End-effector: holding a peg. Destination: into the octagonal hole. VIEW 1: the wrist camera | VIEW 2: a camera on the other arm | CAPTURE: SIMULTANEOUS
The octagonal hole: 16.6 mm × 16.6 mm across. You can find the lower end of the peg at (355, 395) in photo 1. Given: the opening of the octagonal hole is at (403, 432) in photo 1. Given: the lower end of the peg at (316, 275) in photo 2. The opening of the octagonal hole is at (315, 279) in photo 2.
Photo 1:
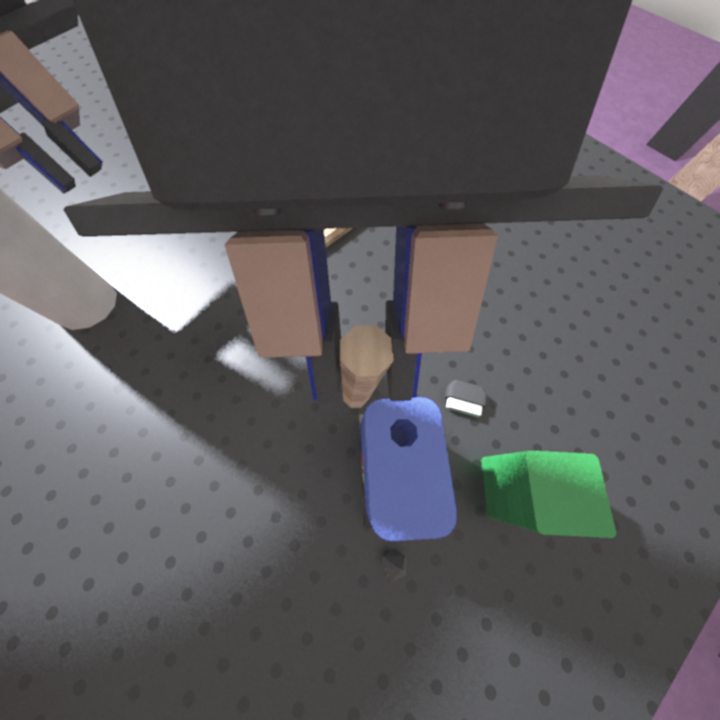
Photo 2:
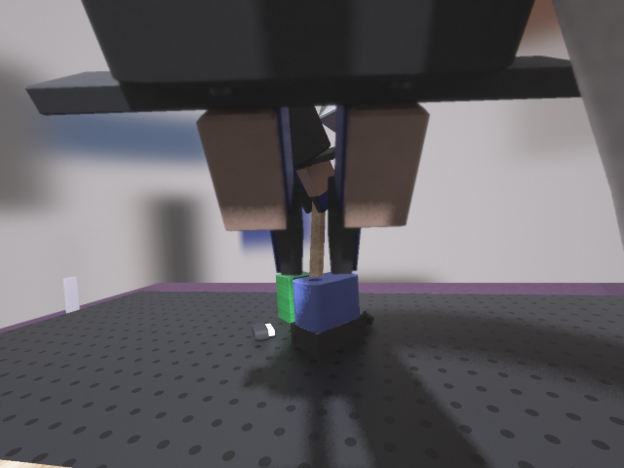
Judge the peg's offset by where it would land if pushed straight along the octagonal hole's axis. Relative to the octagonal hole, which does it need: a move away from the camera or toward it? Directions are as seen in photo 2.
away
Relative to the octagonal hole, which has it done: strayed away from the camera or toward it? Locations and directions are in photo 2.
toward
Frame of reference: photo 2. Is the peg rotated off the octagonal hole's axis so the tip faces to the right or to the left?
left
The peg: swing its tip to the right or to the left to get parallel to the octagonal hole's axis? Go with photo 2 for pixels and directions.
right
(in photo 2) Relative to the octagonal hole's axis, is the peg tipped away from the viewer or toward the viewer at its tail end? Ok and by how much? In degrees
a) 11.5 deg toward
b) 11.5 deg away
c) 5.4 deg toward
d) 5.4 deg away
d
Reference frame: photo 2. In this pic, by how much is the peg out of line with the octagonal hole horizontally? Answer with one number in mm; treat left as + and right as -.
-1.2 mm
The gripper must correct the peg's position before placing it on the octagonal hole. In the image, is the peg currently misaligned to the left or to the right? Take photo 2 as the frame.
To the right
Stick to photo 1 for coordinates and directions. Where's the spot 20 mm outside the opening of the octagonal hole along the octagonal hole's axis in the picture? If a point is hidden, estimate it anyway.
(410, 427)
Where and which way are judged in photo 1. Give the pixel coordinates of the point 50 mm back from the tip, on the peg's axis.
(359, 380)
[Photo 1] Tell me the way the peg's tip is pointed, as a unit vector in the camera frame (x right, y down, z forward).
[-0.05, 0.25, 0.97]
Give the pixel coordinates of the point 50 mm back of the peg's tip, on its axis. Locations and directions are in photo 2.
(318, 229)
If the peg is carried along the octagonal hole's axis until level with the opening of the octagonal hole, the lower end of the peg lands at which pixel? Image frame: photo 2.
(316, 286)
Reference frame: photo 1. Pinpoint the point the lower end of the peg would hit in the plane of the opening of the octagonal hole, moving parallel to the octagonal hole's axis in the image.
(355, 399)
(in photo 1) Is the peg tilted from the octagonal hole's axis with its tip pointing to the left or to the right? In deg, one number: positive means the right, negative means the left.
-1.2
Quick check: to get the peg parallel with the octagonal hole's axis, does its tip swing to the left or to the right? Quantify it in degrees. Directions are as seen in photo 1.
right, 1.2 deg
